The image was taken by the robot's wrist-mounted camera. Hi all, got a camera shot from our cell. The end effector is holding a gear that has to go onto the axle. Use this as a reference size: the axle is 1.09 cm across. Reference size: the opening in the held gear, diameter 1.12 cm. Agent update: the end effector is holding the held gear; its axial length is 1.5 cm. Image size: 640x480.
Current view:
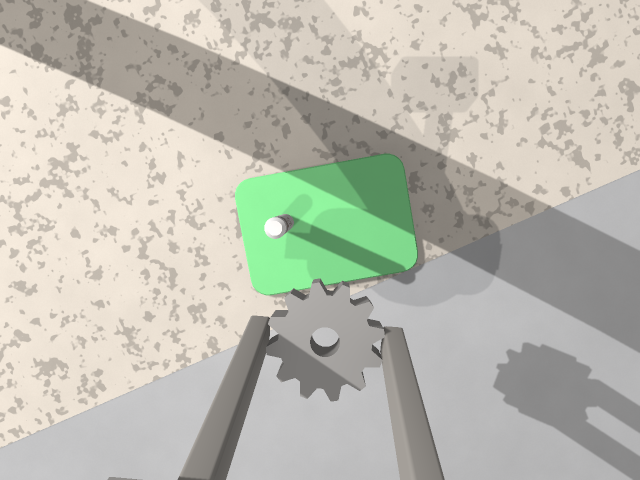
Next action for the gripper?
Swing the gear's rear end 4° down in the image, pivoting on its leading end. Shift the gear 25.3 mm left and 40.2 mm up in the image. Then push it straight on.
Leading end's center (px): (325, 333)
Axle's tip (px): (274, 228)
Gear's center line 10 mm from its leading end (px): (325, 338)
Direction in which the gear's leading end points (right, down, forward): [0.03, -0.02, 1.00]
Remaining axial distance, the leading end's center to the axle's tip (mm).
Can't tell exactly when looking along the axis: about 39 to 63 mm. A side view would settle it.
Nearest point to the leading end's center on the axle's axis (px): (262, 234)
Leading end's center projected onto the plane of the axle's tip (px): (325, 307)
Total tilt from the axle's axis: 4°
